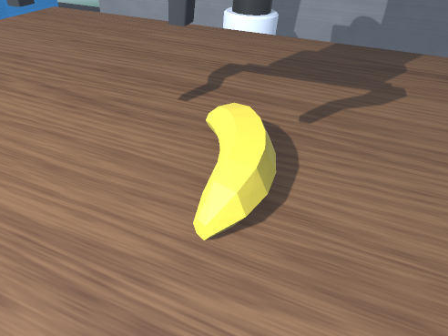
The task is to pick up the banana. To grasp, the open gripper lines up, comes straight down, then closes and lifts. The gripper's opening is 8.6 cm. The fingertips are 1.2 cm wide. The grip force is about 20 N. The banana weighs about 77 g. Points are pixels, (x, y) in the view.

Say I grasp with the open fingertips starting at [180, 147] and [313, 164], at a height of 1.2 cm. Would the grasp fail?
No.
